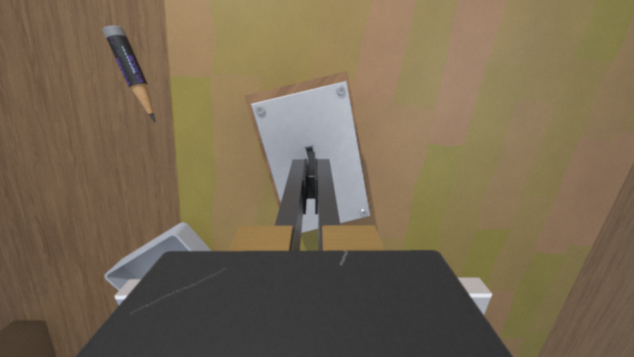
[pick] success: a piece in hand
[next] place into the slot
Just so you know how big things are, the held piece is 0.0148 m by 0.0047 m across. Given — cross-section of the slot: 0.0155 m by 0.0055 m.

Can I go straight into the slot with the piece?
No. Swing the piece's tail end 4.3° right and 5.5° toward the top of the picture, pivoting on its tip. Turn it 12.7° counterclockwise, as seen from its tail end. Move the piece 1 mm toward the top of the picture. Then push it straight in.
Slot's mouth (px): (311, 157)
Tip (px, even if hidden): (311, 161)
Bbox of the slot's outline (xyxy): [305, 147, 316, 167]
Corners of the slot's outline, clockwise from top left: (305, 148), (312, 147), (316, 165), (310, 167)
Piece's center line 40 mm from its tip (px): (311, 182)
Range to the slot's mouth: 19.2 cm
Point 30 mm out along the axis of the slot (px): (313, 166)
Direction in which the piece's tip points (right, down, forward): [-0.01, -0.39, 0.92]
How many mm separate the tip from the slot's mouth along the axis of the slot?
Unclear when looking along the axis: about 6 to 26 mm. A side view would help.
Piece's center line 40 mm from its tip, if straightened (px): (316, 176)
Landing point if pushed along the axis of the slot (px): (311, 158)
